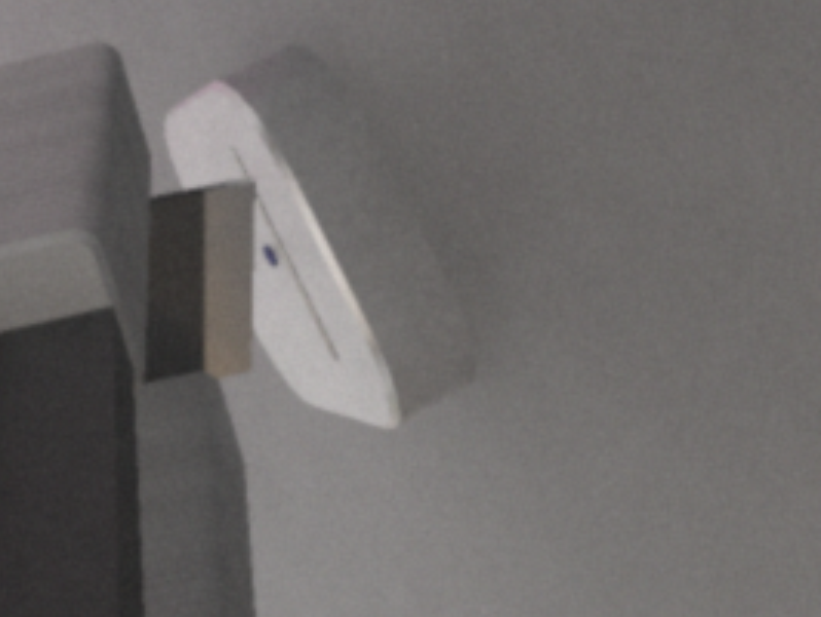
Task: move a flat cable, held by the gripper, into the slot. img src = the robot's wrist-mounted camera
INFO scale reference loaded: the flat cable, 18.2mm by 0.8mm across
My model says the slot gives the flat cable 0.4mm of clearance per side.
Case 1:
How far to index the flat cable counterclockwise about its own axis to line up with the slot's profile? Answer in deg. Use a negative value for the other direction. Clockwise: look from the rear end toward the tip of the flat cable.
36
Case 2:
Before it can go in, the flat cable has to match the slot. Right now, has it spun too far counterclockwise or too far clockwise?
clockwise
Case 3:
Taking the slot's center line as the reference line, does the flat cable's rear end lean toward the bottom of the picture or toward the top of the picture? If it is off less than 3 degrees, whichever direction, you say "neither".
Up
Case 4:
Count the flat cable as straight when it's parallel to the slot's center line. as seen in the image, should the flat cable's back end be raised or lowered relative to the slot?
it should be lowered.
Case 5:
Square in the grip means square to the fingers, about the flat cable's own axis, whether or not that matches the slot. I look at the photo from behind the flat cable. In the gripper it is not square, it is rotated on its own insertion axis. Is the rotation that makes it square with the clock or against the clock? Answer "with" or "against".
against
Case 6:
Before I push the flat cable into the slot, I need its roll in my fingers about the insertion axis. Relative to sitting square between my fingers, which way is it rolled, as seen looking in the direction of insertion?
Clockwise
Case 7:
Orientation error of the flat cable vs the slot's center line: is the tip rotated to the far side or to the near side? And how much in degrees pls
7 degrees to the far side
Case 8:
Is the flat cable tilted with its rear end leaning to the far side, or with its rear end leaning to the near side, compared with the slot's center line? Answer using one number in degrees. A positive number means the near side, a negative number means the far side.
7
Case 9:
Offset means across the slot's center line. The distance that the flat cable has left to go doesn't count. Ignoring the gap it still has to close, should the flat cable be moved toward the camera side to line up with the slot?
No
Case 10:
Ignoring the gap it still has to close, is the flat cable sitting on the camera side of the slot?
Yes
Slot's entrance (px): (284, 254)
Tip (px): (251, 277)
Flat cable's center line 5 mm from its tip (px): (191, 290)
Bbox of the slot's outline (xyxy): [229, 149, 339, 359]
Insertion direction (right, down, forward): [0.88, -0.43, 0.21]
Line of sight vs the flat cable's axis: 72 degrees
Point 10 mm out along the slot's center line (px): (176, 310)
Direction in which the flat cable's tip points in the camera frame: [0.94, -0.17, 0.29]
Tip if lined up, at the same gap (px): (239, 277)
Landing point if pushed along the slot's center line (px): (298, 252)
